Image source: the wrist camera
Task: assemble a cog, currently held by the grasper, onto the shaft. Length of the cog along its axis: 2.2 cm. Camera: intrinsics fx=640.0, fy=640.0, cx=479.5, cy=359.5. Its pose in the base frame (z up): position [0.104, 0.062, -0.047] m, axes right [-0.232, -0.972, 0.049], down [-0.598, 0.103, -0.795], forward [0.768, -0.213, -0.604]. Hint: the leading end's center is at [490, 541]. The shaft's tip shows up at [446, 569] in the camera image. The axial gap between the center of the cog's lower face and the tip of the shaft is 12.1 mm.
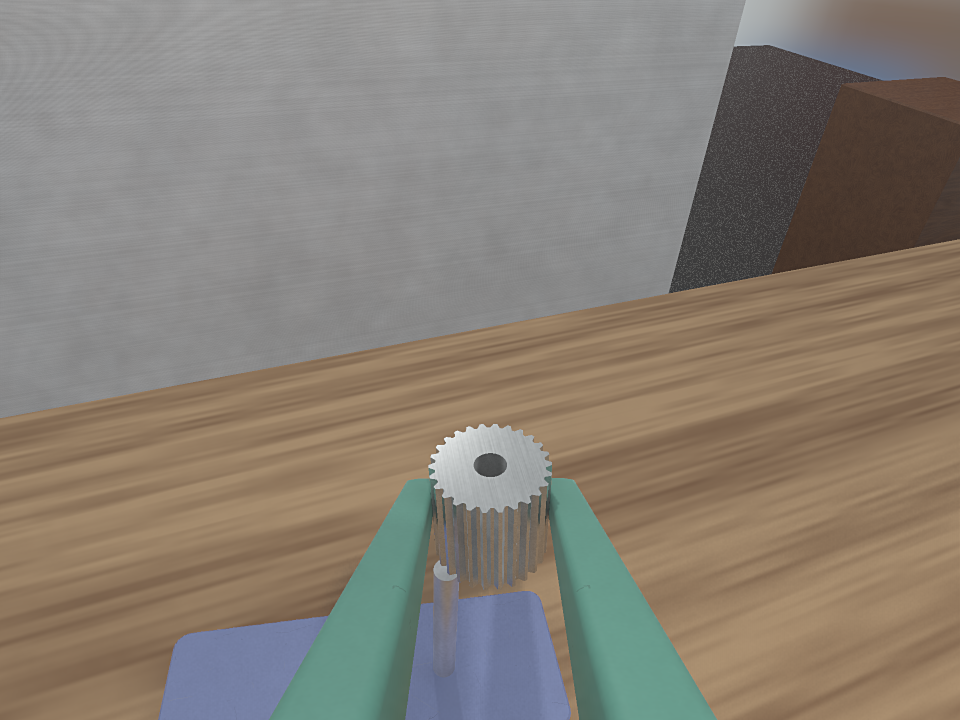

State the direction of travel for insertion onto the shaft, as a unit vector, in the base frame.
[0.00, 0.00, -1.00]

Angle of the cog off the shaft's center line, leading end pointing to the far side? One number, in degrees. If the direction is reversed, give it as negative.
-1

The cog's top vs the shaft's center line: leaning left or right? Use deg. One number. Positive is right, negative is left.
-4

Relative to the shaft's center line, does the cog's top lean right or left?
left

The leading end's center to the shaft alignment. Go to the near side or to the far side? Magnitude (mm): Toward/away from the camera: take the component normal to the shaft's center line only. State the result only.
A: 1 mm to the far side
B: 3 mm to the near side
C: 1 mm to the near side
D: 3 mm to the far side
A

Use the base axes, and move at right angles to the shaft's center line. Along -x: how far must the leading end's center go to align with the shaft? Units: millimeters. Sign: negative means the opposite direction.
-3

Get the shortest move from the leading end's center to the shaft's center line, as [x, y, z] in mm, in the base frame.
[3.4, 8.3, 0.0]

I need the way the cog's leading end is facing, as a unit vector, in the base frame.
[-0.04, -0.06, -1.00]

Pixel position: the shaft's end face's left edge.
[433, 568]

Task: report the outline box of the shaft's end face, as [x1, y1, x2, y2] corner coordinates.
[433, 558, 459, 581]

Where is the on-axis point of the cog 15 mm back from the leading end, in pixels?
[490, 491]

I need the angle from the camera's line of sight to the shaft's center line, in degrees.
35

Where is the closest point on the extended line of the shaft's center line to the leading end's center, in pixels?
[447, 534]

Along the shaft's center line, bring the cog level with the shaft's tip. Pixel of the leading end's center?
[487, 576]

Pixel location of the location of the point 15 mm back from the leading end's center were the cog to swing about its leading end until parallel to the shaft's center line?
[495, 492]
